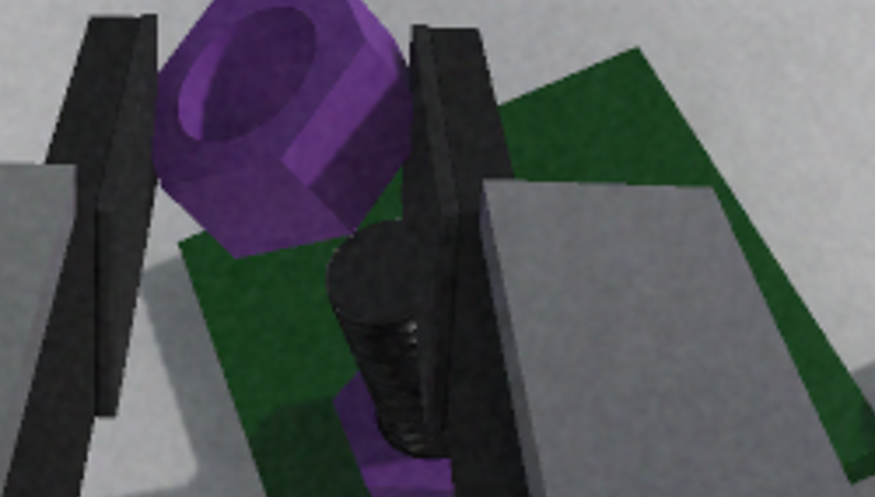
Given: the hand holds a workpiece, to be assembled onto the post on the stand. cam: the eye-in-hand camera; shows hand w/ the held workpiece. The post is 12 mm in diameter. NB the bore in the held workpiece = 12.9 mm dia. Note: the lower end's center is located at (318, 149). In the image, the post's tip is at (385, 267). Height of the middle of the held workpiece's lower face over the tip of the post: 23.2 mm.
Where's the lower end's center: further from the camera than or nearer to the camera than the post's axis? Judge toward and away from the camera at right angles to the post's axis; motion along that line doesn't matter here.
Nearer

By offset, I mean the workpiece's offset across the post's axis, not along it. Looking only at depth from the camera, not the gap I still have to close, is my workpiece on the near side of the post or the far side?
It's on the near side.

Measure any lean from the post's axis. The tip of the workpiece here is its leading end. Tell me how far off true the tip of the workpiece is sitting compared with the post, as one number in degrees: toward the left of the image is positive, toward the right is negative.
-17°

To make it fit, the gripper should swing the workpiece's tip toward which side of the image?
Left

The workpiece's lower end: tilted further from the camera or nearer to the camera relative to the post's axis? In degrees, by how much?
Nearer, 6°

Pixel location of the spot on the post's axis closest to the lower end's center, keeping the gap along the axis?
(317, 96)

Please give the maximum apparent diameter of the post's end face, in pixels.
128 px

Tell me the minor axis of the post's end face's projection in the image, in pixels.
97 px

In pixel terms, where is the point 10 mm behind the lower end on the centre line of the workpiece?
(247, 75)

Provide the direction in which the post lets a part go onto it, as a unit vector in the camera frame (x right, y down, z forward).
[0.28, 0.64, 0.71]

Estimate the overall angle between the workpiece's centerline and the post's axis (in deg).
18°
